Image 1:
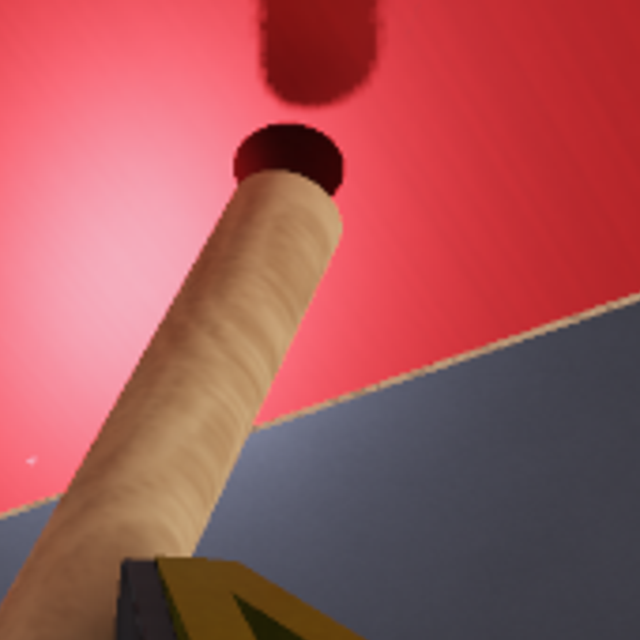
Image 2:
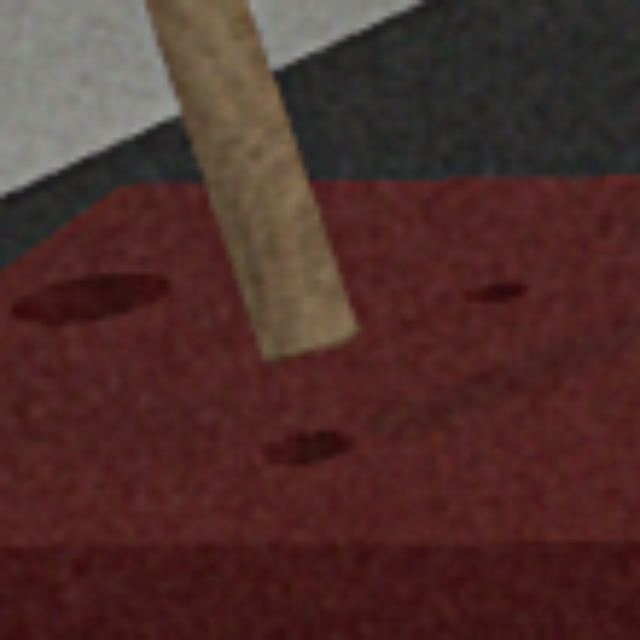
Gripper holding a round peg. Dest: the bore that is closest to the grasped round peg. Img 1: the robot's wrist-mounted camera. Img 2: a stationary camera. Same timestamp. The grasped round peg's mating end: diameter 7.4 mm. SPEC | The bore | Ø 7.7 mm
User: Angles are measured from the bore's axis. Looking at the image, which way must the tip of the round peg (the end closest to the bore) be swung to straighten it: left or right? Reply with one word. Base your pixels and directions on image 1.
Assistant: left
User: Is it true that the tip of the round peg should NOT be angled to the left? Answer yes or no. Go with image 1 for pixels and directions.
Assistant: no
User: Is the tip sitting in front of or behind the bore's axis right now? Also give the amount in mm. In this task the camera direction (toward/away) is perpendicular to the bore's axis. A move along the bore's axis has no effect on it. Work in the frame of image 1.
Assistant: 2 mm in front
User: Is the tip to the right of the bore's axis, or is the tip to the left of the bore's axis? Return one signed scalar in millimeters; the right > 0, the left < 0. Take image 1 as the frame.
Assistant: 0
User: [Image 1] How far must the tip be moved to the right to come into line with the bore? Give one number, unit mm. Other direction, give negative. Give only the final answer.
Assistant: 0
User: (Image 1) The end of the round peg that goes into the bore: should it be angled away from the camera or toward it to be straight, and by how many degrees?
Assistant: Away from the camera, 2°
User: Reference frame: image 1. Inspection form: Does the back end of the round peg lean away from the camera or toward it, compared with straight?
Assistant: The back end leans 2° away from the camera.
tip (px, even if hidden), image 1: (287,213)
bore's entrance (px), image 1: (288,168)
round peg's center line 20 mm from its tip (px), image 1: (180,421)
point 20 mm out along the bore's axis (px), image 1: (267,364)
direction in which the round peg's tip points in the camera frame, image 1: [0.42, -0.62, 0.66]
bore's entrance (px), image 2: (307,448)
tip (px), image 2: (313,350)
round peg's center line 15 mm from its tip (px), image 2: (250,165)
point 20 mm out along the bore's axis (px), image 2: (260,204)
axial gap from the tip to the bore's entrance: 8 mm
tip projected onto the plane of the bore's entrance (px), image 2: (330,441)
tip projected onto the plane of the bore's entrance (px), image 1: (294,146)
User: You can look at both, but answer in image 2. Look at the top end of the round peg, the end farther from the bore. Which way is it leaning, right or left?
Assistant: Left
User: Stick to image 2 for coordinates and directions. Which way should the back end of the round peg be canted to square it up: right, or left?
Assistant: It should be canted right.
